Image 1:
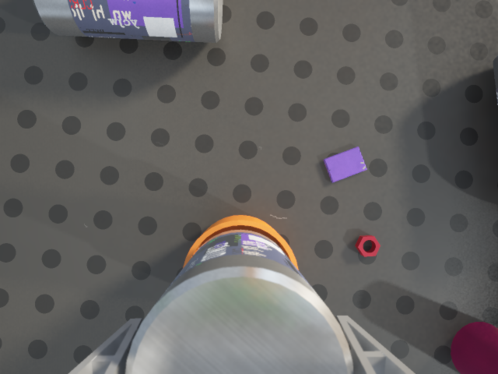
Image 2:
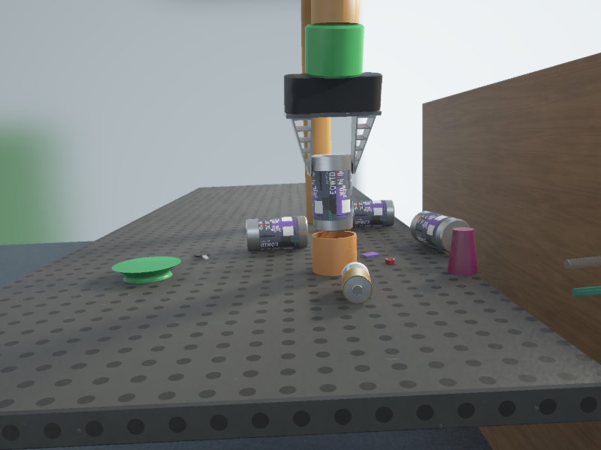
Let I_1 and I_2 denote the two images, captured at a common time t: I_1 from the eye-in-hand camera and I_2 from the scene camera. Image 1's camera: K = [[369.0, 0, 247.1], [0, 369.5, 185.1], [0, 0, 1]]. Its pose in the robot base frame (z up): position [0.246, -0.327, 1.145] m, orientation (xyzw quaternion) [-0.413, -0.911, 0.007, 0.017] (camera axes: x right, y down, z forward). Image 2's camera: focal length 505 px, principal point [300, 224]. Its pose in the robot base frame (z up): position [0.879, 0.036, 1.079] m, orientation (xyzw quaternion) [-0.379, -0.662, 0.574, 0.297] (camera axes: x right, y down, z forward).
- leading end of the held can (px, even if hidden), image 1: [239, 283]
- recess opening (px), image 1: [240, 278]
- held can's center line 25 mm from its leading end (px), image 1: [239, 296]
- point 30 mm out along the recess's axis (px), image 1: [241, 294]
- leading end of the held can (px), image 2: [333, 228]
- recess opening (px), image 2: [333, 234]
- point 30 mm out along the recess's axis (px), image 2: [333, 213]
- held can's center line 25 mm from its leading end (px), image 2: [332, 210]
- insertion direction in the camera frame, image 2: [0.04, 0.99, 0.16]
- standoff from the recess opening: 8.4 mm
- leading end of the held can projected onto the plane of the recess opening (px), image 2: [333, 234]
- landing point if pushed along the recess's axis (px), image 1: [239, 279]
